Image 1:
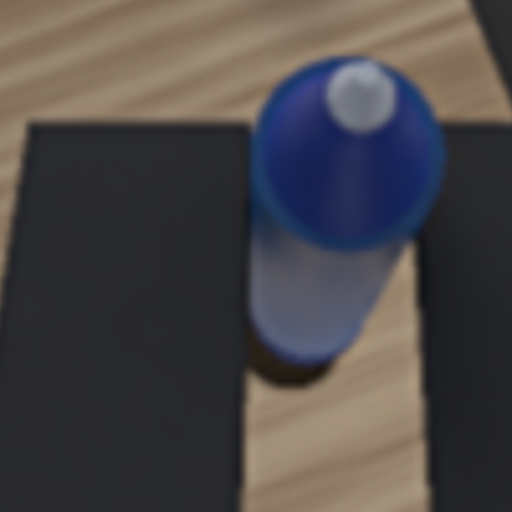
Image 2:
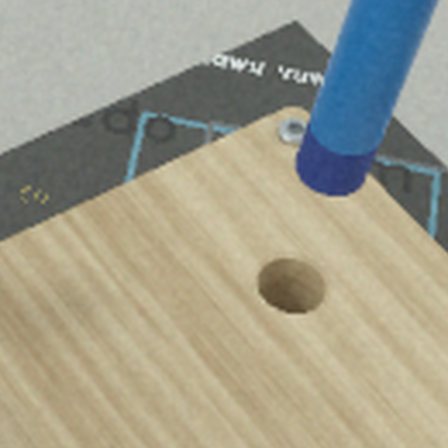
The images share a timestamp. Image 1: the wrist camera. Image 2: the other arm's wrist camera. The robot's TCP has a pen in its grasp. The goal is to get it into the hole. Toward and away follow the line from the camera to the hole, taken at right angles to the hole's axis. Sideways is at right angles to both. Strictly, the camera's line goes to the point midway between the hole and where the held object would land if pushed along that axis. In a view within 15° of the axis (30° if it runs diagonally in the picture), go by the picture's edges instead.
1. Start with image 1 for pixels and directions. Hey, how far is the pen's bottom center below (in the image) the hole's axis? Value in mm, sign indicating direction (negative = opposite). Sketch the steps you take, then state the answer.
Bottom at x=308, y=304, hole at x=291, y=332
Gap along the axis ≈ 27.3 mm
Pushed straight in, it lands at x=291, y=332
Its miss has a component of 0.2 px up in the image
Scale that way ≈ 10.47 px/mm
Offset = 0.2 / 10.47 = 0.0 mm
=> 0.0
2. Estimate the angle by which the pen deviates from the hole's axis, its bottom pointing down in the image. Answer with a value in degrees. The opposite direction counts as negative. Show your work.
Bottom at x=308, y=304
50 mm back along its center line: x=326, y=234
If it were straight, that would be at x=355, y=228
The difference has a component of 5.6 px down in the image
At about 15.26 px/mm, that's 5.6 / 15.26 = 0.4 mm
Its upper end leans asin(0.4 / 50) = 0° that way
=> 0
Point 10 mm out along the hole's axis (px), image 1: x=297, y=323
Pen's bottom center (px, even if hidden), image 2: x=328, y=172
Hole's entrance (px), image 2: x=292, y=282
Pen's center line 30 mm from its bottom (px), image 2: x=381, y=33
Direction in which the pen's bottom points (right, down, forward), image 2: [-0.01, 0.59, 0.81]
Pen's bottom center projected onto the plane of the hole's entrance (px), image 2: x=292, y=282
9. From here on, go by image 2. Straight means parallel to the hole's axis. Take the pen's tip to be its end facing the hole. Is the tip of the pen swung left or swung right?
It's swung left.
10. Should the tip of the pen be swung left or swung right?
It should be swung right.
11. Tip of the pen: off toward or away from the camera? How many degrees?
Away, 2°
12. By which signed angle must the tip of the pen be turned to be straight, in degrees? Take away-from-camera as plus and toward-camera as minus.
-2°
